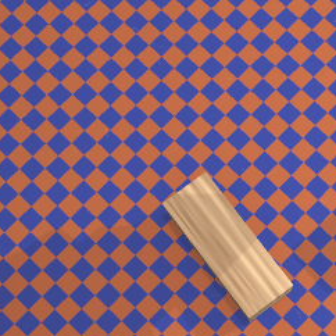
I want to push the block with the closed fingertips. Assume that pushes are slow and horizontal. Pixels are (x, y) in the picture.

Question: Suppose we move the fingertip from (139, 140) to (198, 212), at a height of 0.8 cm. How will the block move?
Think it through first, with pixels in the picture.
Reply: In the picture, it goes mostly down.
The center of mass is at (228, 248).
The push's line passes through the center of mass.
Pushing down, through the center of mass, slides it with almost no turn.
Answer: It slides along with almost no turn.
